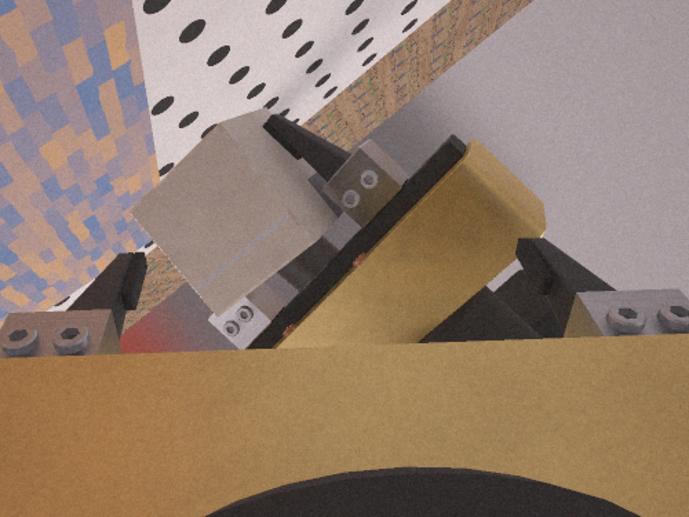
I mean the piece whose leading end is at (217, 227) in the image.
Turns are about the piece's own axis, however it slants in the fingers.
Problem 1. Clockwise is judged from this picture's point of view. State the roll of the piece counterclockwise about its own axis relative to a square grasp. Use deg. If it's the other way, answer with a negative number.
-8.7
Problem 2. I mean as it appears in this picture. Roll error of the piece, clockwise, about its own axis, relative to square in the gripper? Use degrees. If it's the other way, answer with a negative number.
8.7
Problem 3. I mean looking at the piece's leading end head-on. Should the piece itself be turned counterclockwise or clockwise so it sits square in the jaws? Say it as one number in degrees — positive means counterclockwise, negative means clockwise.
8.7
